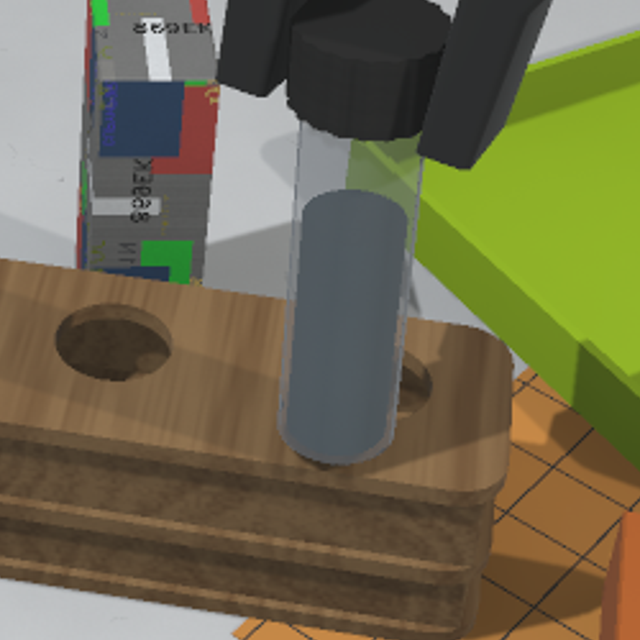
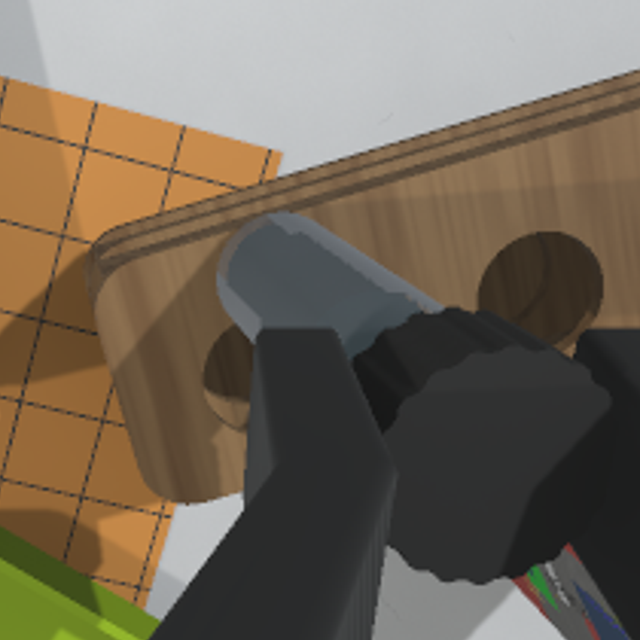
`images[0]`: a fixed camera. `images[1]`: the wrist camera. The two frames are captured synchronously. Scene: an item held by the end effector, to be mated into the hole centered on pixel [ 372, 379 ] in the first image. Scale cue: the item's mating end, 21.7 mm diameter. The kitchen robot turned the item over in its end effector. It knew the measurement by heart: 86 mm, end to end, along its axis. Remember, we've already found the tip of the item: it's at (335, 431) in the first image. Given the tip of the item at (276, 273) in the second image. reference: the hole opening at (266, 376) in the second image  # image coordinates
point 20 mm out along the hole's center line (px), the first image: (385, 300)
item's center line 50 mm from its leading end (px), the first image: (355, 205)
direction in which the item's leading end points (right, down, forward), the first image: [-0.02, 0.83, 0.55]
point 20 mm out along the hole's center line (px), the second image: (291, 408)
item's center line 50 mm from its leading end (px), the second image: (376, 362)
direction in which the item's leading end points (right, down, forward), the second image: [-0.11, -0.36, 0.93]
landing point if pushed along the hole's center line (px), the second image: (274, 271)
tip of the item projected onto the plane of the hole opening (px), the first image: (334, 438)

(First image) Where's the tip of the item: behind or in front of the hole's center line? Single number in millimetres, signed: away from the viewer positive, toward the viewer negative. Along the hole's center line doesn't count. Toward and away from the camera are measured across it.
-18

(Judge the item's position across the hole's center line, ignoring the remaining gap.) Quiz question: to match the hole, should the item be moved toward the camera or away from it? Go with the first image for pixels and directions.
Away from it

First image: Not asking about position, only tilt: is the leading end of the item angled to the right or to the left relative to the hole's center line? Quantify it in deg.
right, 2°

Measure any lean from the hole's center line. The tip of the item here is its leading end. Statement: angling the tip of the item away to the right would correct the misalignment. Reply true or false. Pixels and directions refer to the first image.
false

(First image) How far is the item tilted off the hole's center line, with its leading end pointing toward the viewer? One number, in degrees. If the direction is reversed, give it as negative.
4

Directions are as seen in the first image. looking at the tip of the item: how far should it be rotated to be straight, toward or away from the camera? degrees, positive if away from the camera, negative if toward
+4°

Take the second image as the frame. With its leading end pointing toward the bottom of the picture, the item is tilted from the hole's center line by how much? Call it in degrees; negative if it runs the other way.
-3

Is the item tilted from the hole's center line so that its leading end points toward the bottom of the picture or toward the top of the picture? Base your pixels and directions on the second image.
up
